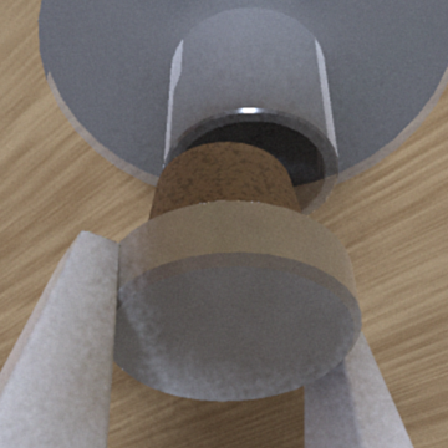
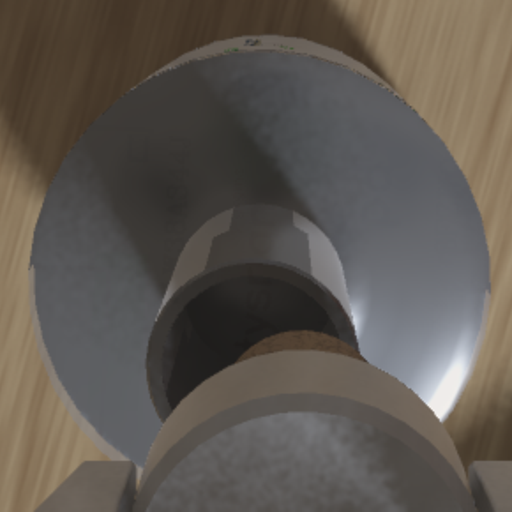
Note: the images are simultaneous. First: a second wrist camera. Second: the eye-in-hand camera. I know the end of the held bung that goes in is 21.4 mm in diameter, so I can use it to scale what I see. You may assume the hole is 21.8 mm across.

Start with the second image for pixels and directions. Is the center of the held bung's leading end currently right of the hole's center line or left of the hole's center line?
right

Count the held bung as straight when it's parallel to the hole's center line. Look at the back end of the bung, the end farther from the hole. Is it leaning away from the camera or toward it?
Away

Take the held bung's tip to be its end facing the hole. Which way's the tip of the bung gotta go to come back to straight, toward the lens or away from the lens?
Away

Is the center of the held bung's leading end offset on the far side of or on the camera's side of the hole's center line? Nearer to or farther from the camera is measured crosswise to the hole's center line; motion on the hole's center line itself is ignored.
far side

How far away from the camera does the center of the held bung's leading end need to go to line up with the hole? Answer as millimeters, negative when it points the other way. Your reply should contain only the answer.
-1.4
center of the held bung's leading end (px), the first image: (223, 193)
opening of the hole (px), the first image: (250, 177)
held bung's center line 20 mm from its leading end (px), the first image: (229, 314)
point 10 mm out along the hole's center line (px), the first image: (252, 229)
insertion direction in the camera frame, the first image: [0.02, -0.78, 0.63]
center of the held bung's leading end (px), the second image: (301, 412)
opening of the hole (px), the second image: (253, 367)
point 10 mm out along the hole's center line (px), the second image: (249, 412)
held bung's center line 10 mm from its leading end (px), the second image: (302, 470)
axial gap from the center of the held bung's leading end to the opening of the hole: 7.0 mm
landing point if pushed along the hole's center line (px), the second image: (300, 380)
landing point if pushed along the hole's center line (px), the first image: (223, 156)

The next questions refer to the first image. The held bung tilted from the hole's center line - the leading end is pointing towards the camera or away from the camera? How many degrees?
away, 1 degree
